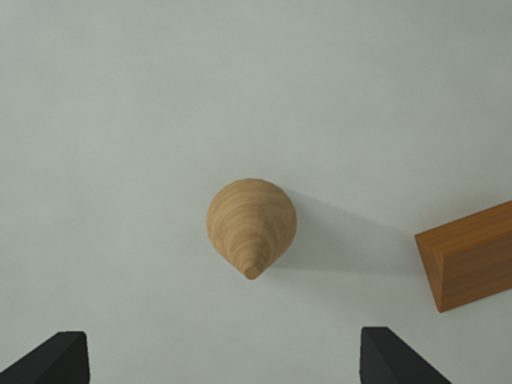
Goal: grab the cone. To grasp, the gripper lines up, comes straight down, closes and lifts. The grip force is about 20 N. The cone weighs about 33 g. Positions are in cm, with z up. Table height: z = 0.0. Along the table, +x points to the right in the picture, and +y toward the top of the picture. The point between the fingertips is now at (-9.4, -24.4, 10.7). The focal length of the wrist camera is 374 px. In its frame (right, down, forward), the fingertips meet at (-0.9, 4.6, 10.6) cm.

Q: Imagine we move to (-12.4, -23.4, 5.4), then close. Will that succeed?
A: No
